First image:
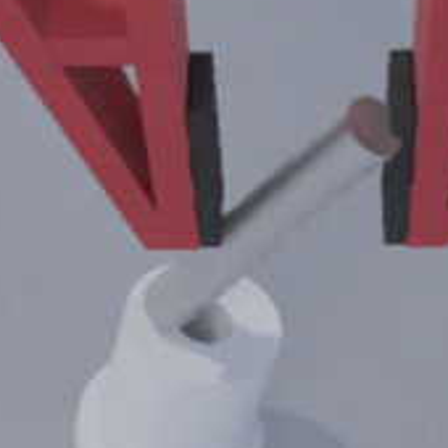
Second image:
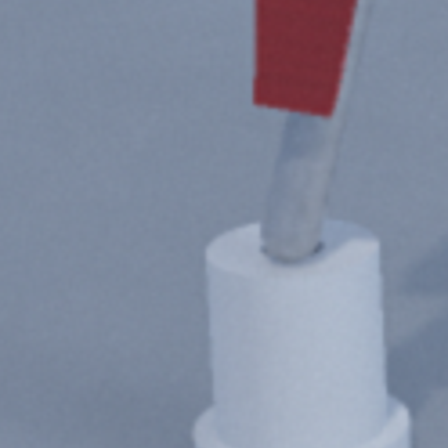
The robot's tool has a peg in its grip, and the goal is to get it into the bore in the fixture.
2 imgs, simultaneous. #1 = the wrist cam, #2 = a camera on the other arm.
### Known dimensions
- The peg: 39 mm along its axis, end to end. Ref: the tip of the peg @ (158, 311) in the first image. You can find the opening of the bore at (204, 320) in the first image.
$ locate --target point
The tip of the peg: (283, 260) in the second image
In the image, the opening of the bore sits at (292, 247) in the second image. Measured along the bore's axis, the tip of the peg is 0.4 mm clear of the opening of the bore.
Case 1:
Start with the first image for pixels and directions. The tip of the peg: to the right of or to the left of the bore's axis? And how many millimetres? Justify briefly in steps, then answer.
Tip at (158, 311), bore at (204, 320)
Gap along the axis ≈ 0.4 mm
Pushed straight in, it lands at (158, 313)
Its miss has a component of 46.2 px to the left
Scale that way ≈ 10.26 px/mm
Offset = 46.2 / 10.26 = 4.5 mm
Answer: 4.5 mm left

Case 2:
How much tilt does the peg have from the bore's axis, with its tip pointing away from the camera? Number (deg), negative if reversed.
11

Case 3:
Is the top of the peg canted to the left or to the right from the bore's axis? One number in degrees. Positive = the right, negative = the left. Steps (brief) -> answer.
Tip at (158, 311)
30 mm back along its center line: (318, 174)
If it were straight, that would be at (223, 82)
The difference has a component of 116.3 px to the right
At about 11.9 px/mm, that's 116.3 / 11.9 = 9.8 mm
Its top leans asin(9.8 / 30) = 19° that way, so its tip points to the left
Answer: 19

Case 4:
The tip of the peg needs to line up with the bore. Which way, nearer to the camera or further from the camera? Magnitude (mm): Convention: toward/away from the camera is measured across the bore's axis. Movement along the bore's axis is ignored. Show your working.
The first image: tip at (158, 311), bore at (204, 320)
The second image: tip at (283, 260), bore at (292, 247)
Let g be the gap along the axis, d the offset away from the first image's camera, and s the offset to the right in the first image
s ≈ -4.5 mm
In the first image it looks -0.4 mm out along the axis: 0.67 g + 0.74 d + 0.02 s = -0.4
In the second image it looks -0.8 mm across the axis (right is positive): -0.94 d + 0.35 s = -0.8
Solving: g = 0.4 mm, d = -0.8 mm
Answer: 0.8 mm further
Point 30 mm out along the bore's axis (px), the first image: (275, 95)
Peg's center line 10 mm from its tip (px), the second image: (309, 149)
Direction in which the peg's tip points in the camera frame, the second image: [-0.22, 0.97, -0.13]
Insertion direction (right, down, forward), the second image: [0.04, 0.99, 0.13]
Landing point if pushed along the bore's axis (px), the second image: (283, 264)

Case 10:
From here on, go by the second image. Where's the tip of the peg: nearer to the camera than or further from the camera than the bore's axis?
Nearer
